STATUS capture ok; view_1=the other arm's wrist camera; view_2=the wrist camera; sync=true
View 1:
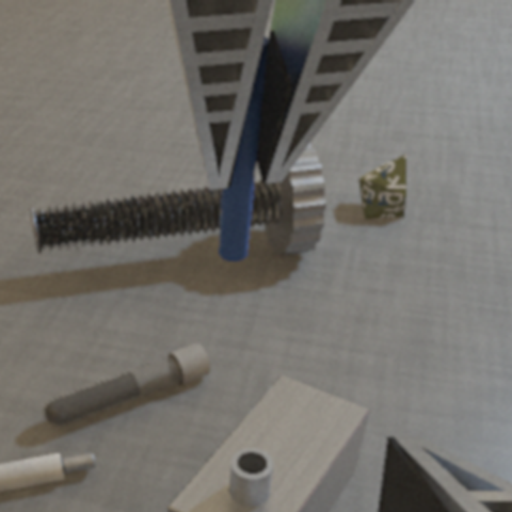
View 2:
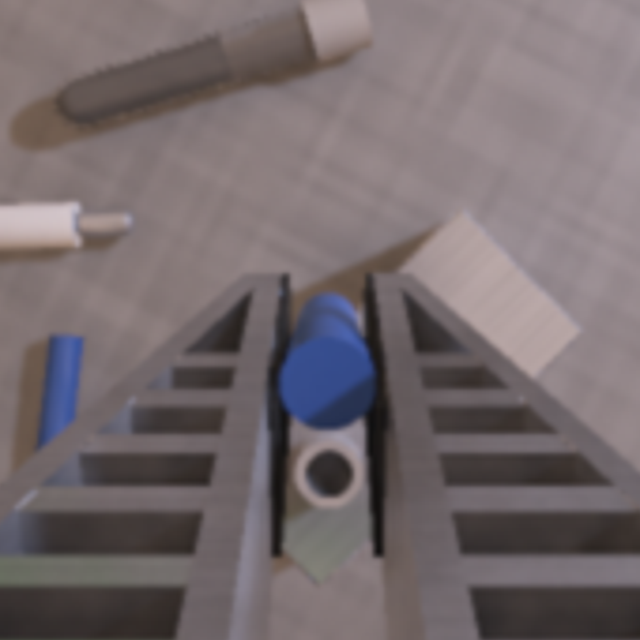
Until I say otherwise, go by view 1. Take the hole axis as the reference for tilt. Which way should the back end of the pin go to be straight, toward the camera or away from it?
Away from the camera, by 4.7°.

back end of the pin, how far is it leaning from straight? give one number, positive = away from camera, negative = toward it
-4.7°

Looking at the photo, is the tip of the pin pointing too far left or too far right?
It's pointing too far left.

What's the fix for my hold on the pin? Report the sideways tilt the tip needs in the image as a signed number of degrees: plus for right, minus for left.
1.7°

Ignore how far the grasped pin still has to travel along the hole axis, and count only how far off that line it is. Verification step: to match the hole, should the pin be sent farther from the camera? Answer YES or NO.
NO

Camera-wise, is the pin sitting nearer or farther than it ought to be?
farther

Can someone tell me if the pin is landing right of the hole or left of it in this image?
It's landing left of it.

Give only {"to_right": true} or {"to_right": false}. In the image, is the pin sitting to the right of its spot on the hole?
{"to_right": false}
